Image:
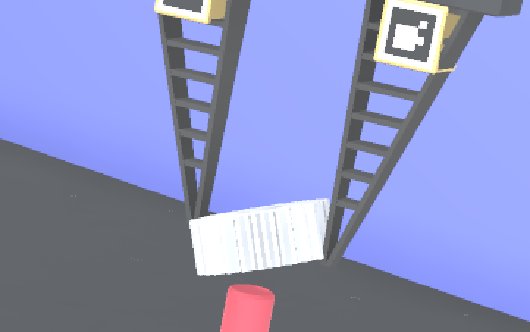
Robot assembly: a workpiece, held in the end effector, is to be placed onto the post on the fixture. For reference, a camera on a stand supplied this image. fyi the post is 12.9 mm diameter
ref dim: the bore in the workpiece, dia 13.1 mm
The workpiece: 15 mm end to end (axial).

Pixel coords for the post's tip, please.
[252, 289]
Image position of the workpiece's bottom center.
[266, 263]
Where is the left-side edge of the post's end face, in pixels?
[231, 286]
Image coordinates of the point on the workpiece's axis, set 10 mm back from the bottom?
[261, 227]
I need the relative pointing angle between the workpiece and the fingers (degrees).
21
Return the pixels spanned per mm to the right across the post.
3.7
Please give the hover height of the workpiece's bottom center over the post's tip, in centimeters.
0.70
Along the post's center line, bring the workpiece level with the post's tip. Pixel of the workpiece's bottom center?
[262, 288]
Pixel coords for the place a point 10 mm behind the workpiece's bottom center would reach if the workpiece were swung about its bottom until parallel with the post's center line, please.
[273, 228]
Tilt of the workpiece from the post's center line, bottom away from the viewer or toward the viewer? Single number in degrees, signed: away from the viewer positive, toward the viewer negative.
-8
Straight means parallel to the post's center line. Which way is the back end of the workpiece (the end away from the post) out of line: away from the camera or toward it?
Away from the camera
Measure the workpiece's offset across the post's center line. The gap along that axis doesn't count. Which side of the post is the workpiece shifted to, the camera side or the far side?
The far side, 3.8 mm.
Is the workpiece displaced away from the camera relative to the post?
Yes
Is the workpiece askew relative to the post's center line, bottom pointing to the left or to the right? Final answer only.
Right
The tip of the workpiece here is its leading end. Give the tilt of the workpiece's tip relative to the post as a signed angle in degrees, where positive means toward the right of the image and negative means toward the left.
+19°
